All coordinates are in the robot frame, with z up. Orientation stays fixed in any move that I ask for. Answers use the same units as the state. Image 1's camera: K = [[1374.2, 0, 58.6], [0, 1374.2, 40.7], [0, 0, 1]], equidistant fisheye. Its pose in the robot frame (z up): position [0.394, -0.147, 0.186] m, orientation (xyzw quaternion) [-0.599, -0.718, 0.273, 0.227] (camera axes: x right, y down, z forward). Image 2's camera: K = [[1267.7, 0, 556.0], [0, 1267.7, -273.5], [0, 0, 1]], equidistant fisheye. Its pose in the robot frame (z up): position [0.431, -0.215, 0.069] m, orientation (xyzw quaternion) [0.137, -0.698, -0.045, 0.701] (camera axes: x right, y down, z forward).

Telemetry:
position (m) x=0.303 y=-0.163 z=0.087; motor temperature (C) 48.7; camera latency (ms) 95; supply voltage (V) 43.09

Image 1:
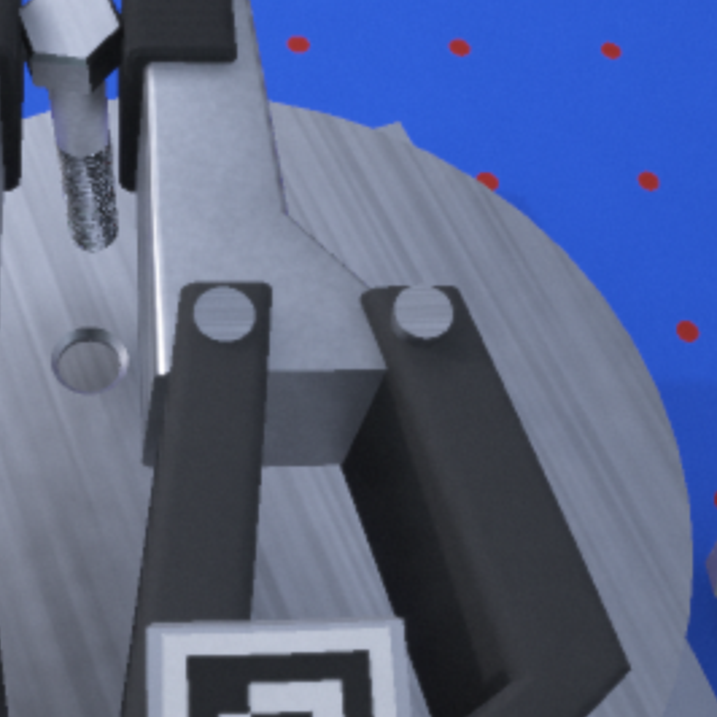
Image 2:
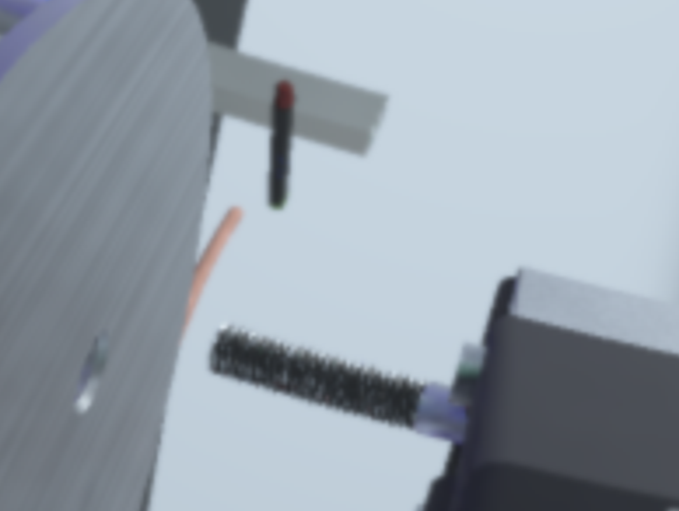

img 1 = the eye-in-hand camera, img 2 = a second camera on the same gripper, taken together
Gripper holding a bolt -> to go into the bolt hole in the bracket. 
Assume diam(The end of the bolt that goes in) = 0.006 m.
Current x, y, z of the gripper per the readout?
x=0.303 y=-0.163 z=0.087
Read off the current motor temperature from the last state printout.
48.7 C
